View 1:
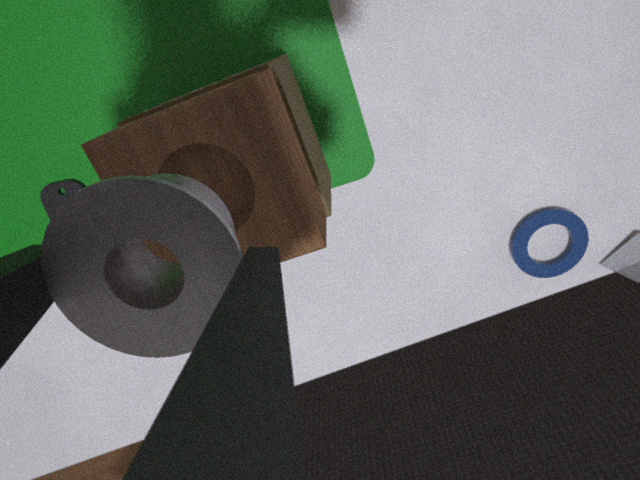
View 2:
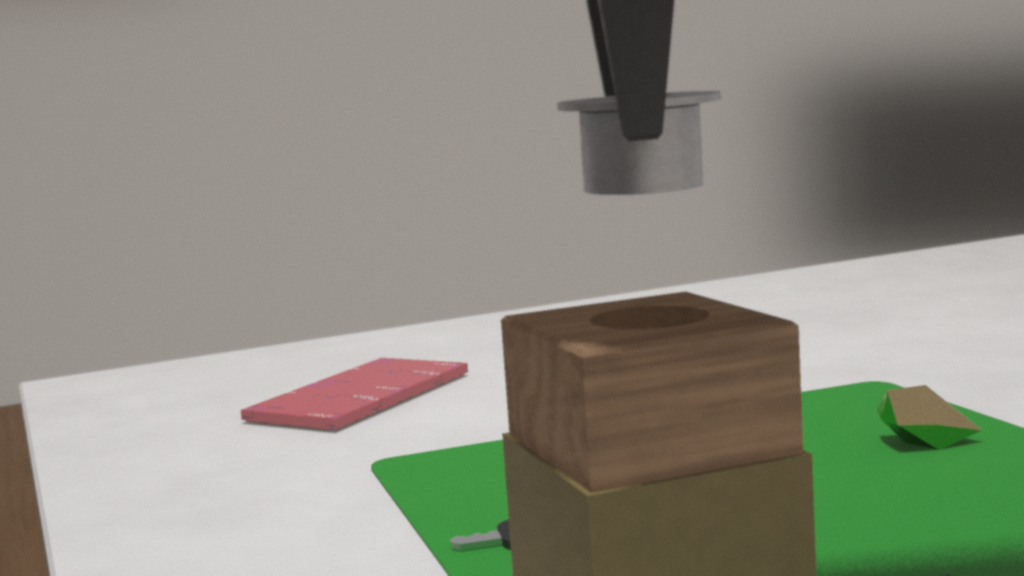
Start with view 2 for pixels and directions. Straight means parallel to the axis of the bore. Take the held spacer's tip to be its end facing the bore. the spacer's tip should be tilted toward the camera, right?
yes
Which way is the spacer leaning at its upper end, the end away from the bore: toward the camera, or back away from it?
Toward the camera
